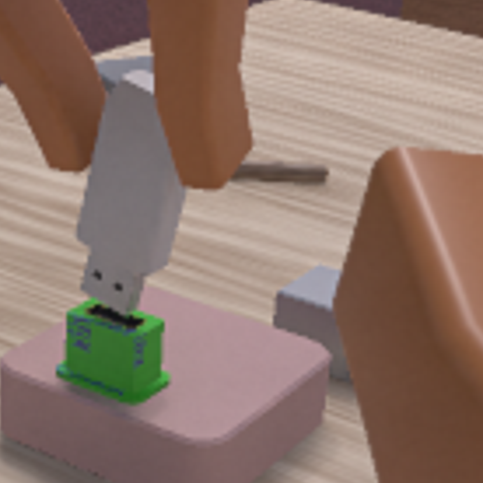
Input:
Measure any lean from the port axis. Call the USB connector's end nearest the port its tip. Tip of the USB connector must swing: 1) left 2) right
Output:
2
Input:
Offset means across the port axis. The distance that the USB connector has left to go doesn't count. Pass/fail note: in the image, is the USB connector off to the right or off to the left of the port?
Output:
Off to the left
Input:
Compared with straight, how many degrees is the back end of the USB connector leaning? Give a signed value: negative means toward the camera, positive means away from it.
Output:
-7.7°
